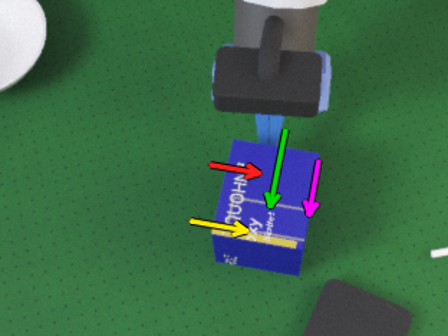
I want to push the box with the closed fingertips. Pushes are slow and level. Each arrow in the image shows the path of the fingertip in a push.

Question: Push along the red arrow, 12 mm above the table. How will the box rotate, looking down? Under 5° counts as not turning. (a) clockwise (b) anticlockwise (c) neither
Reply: a
